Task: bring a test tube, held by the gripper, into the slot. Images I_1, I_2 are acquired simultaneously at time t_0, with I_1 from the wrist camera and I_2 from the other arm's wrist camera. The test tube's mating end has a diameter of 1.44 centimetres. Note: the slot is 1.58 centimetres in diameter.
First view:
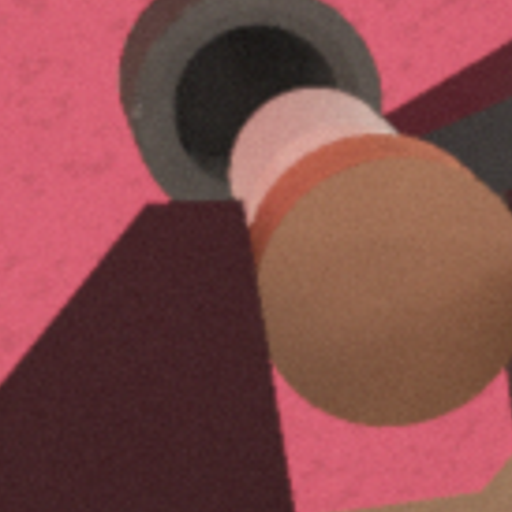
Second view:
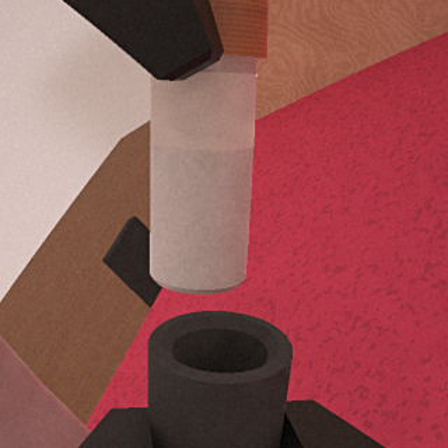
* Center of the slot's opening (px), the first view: (259, 110)
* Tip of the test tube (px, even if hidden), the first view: (313, 169)
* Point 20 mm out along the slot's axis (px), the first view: (296, 147)
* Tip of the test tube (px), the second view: (197, 278)
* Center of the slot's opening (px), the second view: (220, 341)
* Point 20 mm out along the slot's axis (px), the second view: (226, 222)
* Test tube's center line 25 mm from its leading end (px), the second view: (202, 110)
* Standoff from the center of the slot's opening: 11.6 mm
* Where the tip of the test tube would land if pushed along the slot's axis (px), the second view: (195, 346)
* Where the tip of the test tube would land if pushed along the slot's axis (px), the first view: (290, 146)

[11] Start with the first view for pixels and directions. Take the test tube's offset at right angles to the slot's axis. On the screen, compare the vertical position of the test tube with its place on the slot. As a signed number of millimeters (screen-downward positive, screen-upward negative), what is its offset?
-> +3.4 mm

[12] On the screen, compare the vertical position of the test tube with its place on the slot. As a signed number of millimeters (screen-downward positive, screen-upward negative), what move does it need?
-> -3.4 mm

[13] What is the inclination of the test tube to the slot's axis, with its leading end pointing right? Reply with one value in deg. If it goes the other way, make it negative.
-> 3

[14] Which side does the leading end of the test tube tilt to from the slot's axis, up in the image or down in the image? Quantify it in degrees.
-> 0°

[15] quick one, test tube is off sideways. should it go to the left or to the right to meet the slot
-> to the left

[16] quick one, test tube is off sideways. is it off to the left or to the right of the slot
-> to the right

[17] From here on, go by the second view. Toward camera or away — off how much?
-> 2.0 mm toward the camera.

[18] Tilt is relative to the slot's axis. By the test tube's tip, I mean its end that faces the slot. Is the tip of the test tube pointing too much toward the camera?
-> Yes
